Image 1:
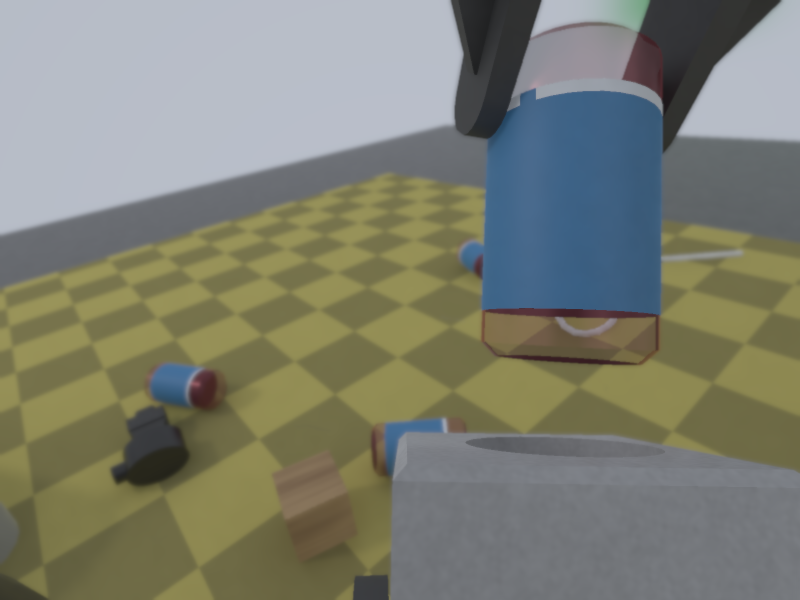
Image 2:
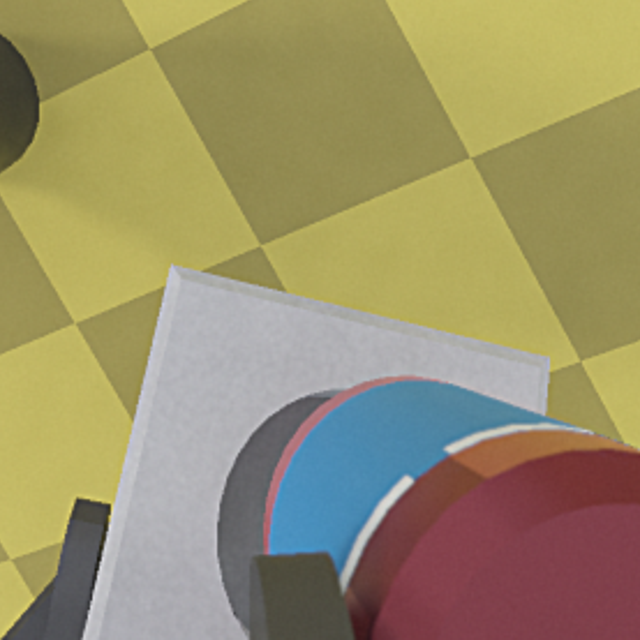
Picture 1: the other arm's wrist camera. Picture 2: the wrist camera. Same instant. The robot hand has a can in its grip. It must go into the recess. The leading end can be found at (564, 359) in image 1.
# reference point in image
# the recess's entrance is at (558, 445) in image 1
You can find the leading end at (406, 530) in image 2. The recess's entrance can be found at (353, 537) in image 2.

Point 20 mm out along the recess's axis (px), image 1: (551, 299)
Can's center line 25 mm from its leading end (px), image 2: (505, 627)
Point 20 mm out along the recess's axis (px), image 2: (401, 557)
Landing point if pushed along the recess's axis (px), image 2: (378, 522)
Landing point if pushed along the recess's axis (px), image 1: (569, 443)
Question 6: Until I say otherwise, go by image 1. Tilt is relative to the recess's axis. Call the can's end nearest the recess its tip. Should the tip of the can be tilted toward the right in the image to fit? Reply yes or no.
yes
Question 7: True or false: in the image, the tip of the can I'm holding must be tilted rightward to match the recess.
True
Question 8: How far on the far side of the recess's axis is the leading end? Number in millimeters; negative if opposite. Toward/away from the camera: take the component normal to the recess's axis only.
2.3
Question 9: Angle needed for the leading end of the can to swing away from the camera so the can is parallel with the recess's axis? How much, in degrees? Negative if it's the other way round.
-6.8
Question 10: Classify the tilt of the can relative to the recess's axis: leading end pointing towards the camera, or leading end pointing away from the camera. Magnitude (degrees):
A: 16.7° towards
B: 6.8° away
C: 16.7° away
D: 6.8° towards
B
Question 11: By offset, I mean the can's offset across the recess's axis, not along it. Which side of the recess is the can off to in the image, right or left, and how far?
Right, 1.4 mm
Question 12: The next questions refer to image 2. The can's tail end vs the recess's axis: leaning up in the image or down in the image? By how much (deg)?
Down, 8.0°
